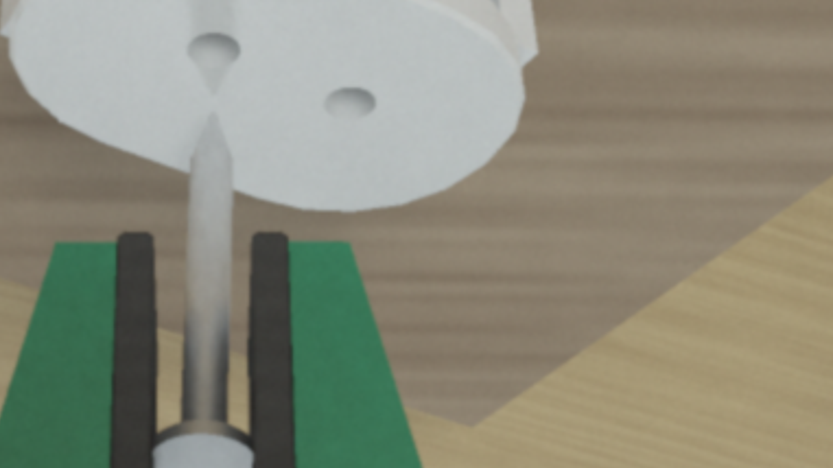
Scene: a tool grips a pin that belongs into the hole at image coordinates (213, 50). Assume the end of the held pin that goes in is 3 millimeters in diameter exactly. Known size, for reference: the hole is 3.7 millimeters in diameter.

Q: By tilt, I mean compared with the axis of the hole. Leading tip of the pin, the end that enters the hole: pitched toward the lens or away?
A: Away

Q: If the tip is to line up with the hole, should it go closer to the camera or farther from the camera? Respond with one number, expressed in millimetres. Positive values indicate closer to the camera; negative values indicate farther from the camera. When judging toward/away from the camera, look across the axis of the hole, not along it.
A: 6

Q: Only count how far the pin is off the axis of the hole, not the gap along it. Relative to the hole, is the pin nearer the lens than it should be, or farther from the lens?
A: Farther

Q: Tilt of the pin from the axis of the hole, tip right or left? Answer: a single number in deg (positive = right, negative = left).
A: 1
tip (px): (213, 113)
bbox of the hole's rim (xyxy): [186, 32, 240, 67]
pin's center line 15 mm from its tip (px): (208, 284)
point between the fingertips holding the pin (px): (202, 290)
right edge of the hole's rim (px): (241, 50)
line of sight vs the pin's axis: 48°
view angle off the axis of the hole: 50°
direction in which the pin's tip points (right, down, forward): [0.02, -0.72, 0.69]
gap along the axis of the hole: 1 mm
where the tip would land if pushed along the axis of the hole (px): (213, 101)
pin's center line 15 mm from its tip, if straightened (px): (212, 293)
